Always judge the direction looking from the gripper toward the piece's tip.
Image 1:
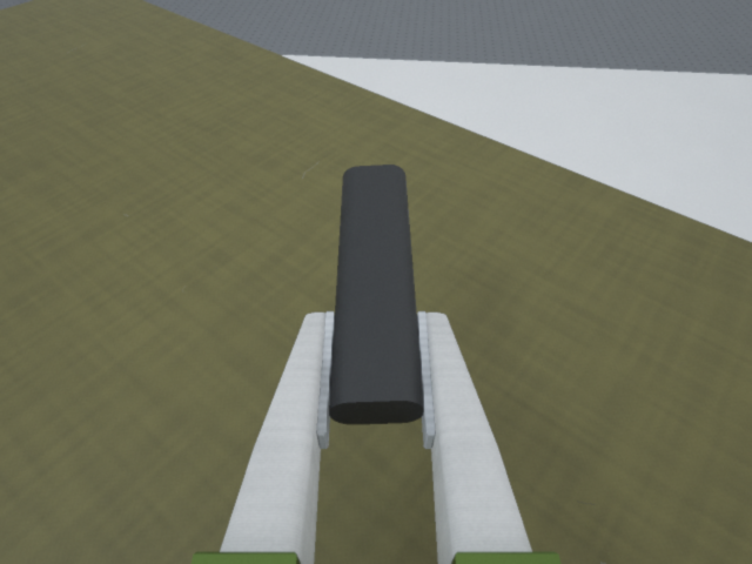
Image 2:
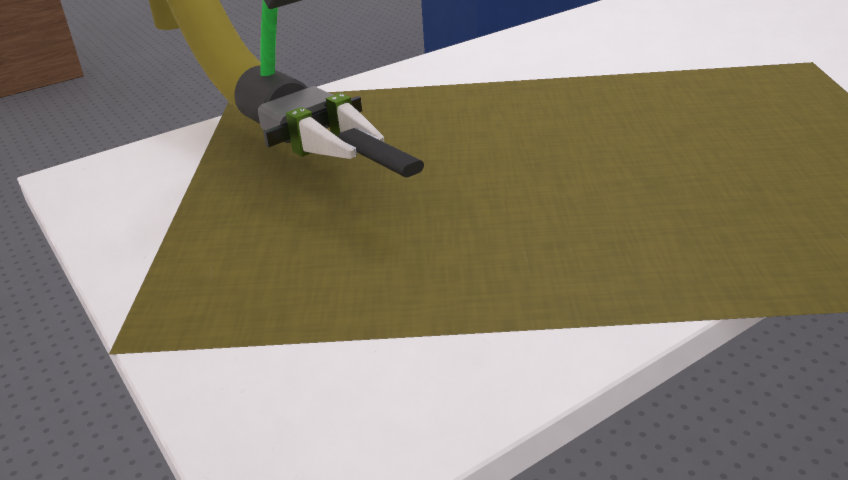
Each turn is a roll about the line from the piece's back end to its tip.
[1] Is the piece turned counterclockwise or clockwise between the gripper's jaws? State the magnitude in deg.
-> Counterclockwise, 3°
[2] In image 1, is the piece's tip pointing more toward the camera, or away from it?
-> Away
